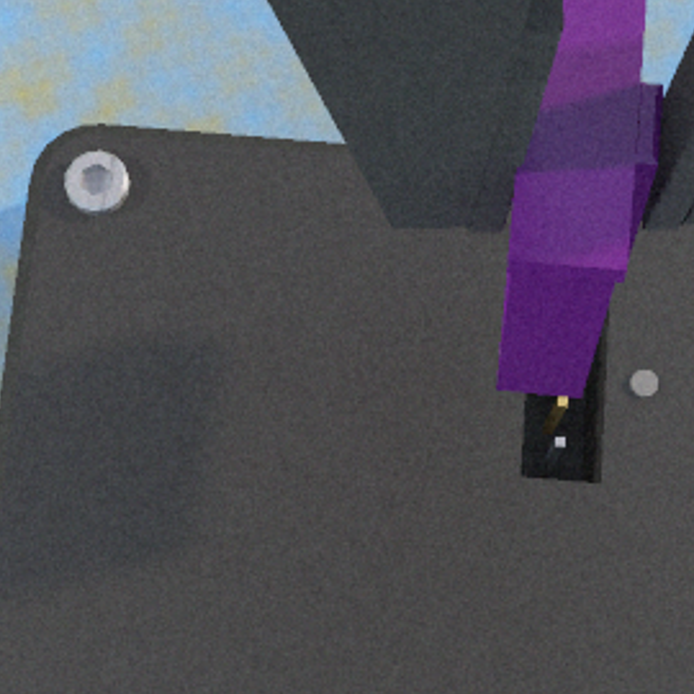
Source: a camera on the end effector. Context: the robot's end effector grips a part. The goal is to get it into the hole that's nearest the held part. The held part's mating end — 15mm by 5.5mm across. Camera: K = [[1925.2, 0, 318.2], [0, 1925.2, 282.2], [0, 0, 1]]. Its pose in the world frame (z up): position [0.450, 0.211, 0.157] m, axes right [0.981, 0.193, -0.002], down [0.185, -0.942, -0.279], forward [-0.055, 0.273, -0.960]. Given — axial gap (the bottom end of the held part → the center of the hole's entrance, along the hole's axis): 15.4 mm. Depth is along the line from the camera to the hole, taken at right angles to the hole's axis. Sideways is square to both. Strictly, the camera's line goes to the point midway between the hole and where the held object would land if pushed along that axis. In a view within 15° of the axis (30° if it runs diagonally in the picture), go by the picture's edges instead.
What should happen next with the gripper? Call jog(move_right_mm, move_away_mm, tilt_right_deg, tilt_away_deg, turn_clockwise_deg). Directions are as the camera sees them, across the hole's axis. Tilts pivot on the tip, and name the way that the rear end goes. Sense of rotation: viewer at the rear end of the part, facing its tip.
jog(3.8, -1.0, 4, 0, -2)
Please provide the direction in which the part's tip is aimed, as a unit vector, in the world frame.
[0.06, -0.02, -1.00]
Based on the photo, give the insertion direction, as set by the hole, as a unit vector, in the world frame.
[0.00, 0.00, -1.00]
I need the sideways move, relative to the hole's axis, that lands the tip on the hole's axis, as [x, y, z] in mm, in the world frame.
[3.5, -1.9, 0.0]
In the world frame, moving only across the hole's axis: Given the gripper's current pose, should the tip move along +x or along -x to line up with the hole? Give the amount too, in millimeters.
+x, 3.5 mm
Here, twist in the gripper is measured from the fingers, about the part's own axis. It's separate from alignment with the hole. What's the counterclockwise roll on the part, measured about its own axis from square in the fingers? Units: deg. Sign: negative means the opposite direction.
-7
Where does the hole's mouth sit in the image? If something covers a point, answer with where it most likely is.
(566,377)
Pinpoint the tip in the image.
(547,285)
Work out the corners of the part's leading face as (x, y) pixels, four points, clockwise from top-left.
(515,176), (597,183), (580,399), (496,391)
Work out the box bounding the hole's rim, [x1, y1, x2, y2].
[520, 274, 610, 483]
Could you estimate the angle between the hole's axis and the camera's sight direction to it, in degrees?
15°
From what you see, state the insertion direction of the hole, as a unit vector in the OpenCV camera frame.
[0.00, 0.28, 0.96]
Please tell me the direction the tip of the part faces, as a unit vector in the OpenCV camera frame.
[0.06, 0.31, 0.95]
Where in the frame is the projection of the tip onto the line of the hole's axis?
(594,323)
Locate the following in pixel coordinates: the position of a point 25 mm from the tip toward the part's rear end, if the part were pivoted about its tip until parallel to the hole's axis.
(600,156)
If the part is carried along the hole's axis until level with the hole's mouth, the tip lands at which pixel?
(524,343)
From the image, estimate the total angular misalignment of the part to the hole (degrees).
4°
